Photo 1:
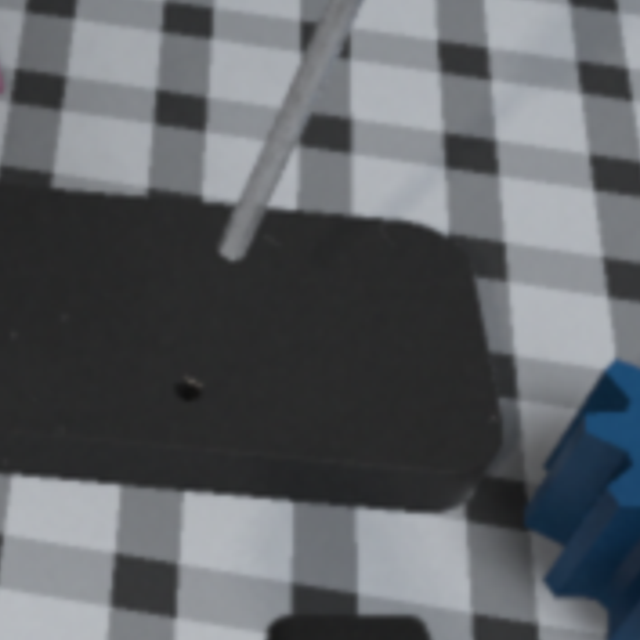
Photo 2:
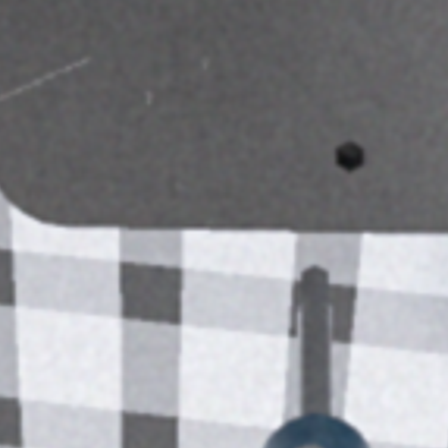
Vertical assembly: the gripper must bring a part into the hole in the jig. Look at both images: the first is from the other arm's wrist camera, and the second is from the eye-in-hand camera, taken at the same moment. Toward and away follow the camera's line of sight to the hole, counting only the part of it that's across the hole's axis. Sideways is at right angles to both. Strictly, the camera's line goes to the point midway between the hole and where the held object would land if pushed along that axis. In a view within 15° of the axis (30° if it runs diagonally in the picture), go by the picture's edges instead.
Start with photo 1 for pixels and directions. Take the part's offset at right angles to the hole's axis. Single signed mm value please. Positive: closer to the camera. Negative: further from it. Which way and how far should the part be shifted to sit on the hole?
-2

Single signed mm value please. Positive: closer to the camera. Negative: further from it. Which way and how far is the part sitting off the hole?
2

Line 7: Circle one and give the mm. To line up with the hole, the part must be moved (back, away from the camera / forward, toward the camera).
Back, away from the camera, 2 mm

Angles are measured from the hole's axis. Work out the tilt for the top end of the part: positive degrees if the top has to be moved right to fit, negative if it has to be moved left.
-5°

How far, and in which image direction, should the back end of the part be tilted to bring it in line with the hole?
5° to the left

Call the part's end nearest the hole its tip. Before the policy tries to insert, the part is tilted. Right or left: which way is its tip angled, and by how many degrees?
Left, 5 degrees

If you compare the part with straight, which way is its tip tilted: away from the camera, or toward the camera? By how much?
Toward the camera, 7 degrees

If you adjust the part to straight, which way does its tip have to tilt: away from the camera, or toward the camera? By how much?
Away from the camera, 7 degrees

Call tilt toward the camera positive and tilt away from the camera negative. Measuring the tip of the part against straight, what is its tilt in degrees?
+7°
